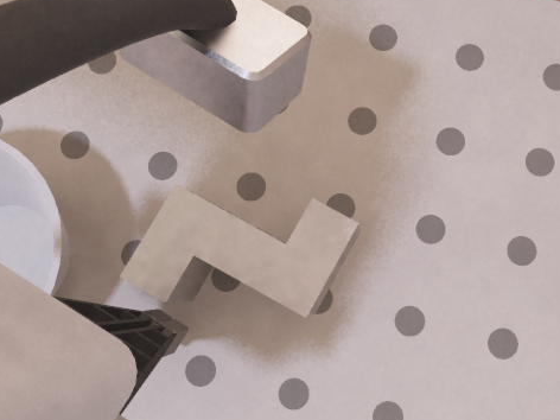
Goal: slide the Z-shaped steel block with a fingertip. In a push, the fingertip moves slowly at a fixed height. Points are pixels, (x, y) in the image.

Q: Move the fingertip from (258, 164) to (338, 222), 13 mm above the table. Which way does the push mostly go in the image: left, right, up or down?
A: right

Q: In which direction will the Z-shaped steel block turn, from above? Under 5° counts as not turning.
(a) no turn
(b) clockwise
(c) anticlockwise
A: b
